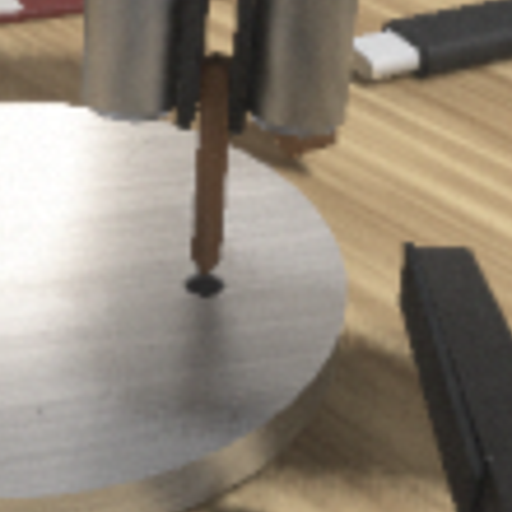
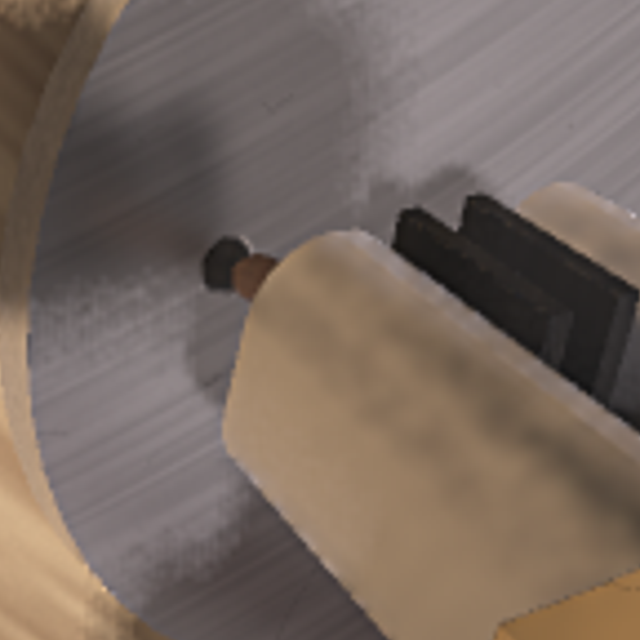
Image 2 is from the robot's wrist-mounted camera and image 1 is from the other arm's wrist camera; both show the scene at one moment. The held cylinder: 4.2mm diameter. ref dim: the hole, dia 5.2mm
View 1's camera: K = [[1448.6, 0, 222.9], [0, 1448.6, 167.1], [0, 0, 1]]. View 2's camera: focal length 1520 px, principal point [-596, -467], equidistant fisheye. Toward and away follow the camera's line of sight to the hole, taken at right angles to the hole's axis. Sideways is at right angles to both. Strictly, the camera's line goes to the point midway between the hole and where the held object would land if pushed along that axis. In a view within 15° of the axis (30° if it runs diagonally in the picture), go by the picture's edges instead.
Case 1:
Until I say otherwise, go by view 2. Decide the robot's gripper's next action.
It's lined up and straight, so guide it straight in.
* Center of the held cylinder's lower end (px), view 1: [205, 271]
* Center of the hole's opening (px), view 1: [204, 284]
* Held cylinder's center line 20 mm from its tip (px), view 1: [212, 147]
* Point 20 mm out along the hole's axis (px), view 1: [211, 161]
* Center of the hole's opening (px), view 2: [228, 265]
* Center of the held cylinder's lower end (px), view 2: [240, 270]
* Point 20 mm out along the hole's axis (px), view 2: [348, 315]
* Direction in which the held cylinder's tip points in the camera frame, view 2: [0.01, 0.22, 0.98]
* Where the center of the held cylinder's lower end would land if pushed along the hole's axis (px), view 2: [228, 265]
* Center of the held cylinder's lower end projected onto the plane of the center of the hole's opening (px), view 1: [204, 284]
